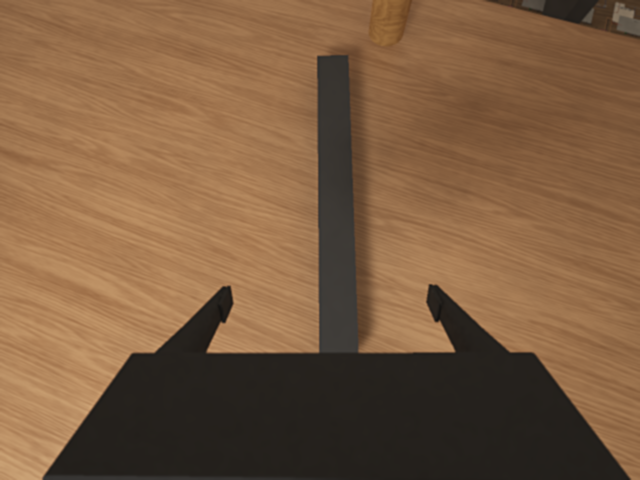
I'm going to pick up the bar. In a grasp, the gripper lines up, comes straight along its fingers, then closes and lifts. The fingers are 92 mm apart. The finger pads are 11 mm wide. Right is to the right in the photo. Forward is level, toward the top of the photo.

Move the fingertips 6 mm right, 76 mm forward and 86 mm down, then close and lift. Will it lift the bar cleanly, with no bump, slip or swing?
No.

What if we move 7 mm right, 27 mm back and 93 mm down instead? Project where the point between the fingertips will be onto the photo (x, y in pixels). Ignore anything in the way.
(338, 339)

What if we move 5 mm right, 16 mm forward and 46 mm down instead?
(336, 272)
